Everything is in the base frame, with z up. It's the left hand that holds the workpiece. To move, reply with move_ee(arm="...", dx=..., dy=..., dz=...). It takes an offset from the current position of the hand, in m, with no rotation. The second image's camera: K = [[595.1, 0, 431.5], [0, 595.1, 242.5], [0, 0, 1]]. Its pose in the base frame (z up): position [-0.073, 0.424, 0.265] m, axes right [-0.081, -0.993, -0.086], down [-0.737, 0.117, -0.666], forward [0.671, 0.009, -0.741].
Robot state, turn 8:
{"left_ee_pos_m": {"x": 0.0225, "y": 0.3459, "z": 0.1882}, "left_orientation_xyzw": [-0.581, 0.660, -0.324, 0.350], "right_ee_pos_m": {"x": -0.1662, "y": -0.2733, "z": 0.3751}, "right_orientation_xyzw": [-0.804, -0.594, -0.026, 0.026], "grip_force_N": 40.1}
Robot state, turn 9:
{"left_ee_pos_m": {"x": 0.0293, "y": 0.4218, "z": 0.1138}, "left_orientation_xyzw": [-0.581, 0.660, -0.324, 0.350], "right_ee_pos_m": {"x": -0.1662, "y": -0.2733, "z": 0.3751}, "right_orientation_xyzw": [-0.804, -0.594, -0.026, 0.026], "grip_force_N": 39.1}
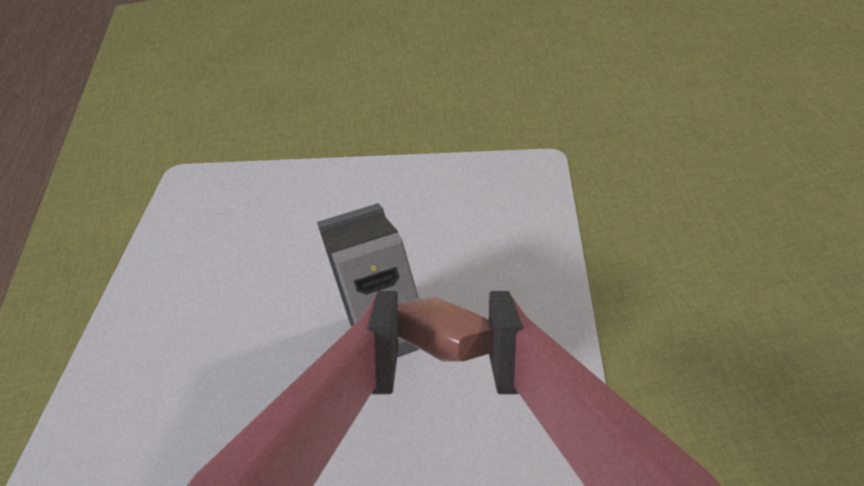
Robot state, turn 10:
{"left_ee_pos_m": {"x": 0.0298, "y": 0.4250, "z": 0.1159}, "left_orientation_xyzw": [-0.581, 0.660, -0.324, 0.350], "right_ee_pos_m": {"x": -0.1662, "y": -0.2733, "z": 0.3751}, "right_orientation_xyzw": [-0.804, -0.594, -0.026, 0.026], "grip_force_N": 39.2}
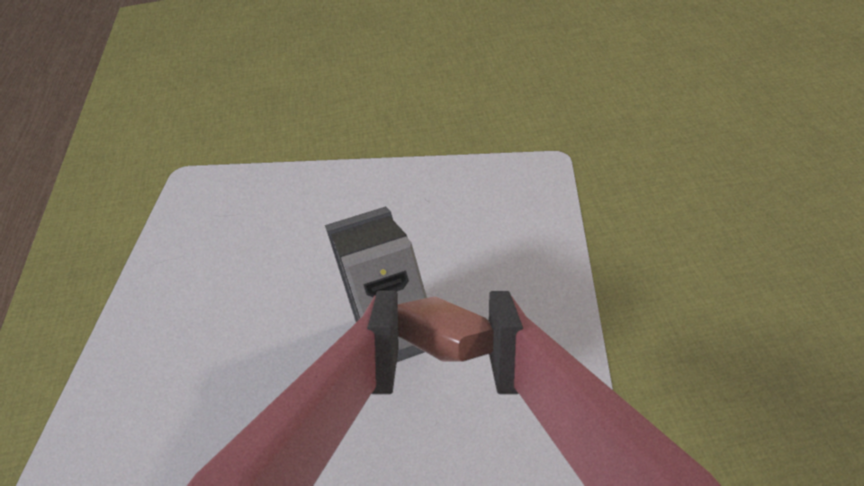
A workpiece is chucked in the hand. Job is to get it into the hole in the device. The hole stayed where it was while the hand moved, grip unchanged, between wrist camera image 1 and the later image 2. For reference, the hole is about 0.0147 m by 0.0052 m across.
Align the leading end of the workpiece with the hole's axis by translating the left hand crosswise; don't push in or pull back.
move_ee(arm="left", dx=0.0002, dy=0.0006, dz=0.0006)
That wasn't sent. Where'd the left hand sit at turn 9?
{"x": 0.0293, "y": 0.4218, "z": 0.1138}
